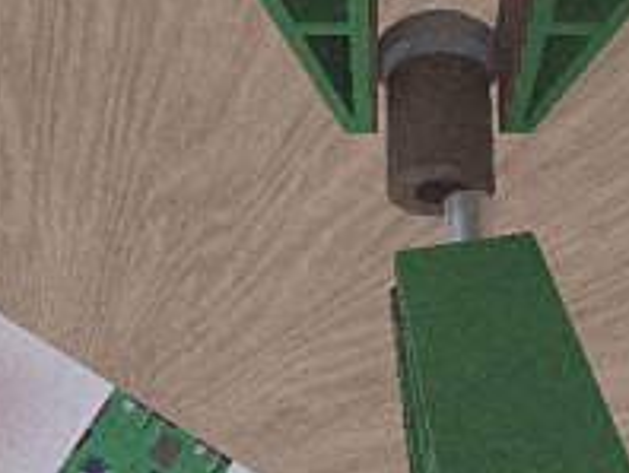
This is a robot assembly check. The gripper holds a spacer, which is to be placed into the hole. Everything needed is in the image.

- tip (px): (467, 201)
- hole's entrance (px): (440, 192)
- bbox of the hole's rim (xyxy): [414, 179, 467, 204]
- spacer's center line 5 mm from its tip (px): (469, 234)
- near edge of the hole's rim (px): (440, 179)
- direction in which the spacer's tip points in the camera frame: [-0.03, -0.91, 0.41]
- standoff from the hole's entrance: 1.9 mm
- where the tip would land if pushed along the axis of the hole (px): (466, 189)
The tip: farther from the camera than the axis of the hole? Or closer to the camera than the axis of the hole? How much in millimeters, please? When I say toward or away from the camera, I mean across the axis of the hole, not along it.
closer, 0.6 mm
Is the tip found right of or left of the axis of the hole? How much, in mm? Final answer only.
right, 3.5 mm
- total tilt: 3.0 degrees
